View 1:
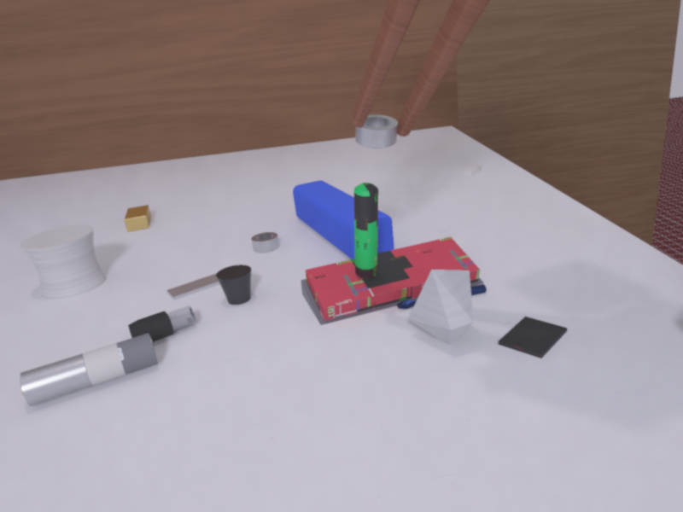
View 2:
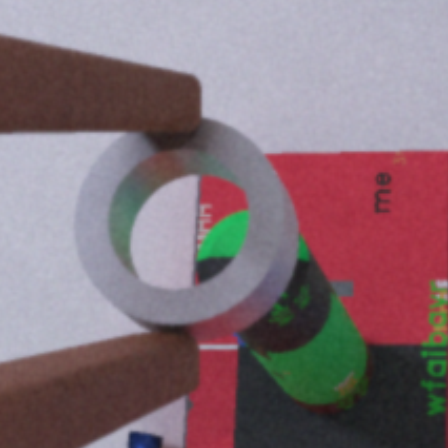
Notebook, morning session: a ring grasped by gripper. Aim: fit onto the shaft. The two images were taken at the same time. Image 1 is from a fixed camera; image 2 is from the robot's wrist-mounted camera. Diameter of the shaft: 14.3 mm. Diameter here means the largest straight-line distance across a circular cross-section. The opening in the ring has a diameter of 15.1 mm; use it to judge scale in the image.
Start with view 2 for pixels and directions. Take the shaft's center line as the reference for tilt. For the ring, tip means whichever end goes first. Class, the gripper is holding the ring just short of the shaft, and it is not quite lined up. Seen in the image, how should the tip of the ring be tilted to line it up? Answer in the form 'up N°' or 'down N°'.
down 3°
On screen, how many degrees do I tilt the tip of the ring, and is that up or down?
3°, down
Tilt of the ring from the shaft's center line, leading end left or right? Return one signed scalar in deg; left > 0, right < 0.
1
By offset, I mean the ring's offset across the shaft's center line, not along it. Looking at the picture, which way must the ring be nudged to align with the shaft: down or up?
Up
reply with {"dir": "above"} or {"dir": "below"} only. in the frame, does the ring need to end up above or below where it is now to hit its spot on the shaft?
{"dir": "above"}
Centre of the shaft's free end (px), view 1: [366, 186]
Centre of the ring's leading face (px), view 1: [375, 140]
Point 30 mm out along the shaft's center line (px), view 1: [366, 138]
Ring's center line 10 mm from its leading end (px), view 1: [376, 122]
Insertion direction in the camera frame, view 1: [0.02, 0.80, 0.60]
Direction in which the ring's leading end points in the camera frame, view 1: [-0.02, 0.82, 0.57]
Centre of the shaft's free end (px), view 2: [249, 259]
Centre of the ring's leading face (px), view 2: [197, 241]
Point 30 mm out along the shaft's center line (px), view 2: [196, 186]
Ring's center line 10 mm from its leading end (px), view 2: [178, 219]
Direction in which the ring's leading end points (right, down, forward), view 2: [0.26, 0.27, 0.93]
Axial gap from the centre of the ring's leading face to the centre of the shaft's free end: 28.0 mm
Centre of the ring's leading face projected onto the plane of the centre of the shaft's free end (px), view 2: [246, 304]
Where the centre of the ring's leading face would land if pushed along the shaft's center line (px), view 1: [375, 185]
